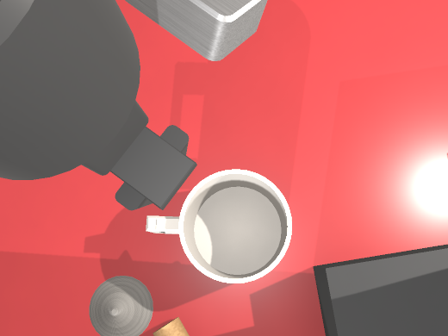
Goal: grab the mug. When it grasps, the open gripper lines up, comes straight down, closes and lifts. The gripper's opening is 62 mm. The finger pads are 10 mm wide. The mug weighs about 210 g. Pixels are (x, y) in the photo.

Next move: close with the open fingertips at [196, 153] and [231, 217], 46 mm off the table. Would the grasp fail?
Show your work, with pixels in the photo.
Way in: clear.
The fingers overlap it by 30 mm from their tips.
Width at the pads: 3 mm
Once gripped, the pads press on it about 5° from head-on.
Weight: about 210 g
Center of mass: [230, 228], 38 mm horizontally from the middle of where it's gripped
The pads can hold that.
Answer: No
